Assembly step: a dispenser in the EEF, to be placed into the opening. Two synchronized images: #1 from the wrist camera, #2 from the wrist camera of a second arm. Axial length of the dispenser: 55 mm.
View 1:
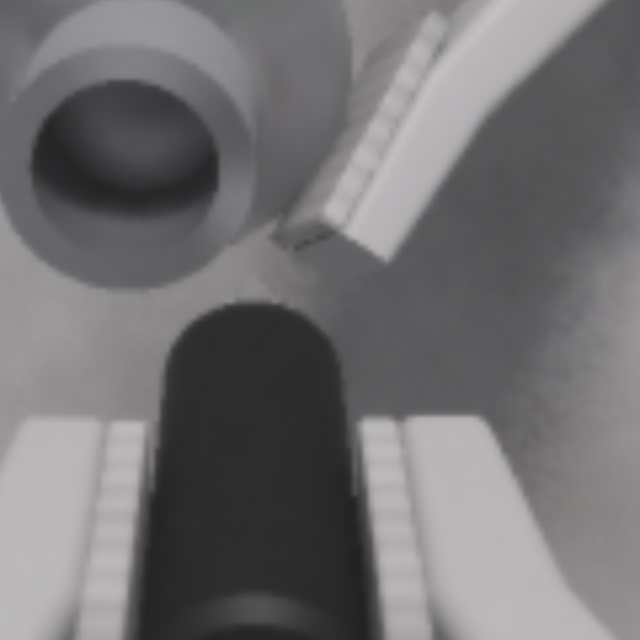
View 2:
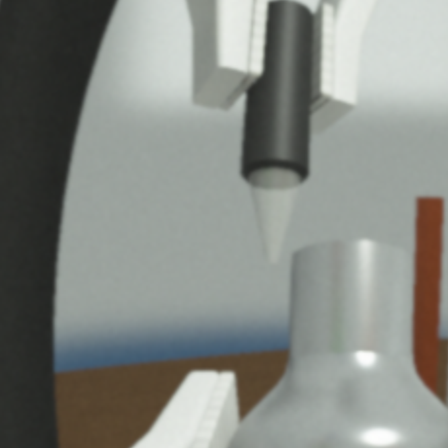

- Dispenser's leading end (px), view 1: (252, 289)
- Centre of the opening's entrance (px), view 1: (124, 170)
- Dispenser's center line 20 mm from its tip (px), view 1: (252, 400)
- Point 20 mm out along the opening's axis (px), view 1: (104, 265)
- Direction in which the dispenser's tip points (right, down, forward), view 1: [0.02, -0.51, 0.86]
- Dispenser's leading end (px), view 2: (271, 264)
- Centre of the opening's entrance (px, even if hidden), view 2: (350, 259)
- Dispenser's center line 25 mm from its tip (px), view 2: (276, 136)
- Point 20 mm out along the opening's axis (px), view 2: (350, 152)
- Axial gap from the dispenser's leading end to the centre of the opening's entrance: 0.1 mm
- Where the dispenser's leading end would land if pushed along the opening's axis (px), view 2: (271, 265)
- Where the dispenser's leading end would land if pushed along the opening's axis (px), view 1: (252, 288)
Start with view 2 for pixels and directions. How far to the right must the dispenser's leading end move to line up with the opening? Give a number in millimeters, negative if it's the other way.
13.3
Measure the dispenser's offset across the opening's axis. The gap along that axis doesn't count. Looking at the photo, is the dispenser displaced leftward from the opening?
Yes
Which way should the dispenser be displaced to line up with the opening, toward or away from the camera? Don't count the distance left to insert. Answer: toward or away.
toward
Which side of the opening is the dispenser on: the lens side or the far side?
the far side
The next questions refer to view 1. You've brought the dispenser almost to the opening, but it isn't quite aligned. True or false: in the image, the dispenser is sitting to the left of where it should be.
False
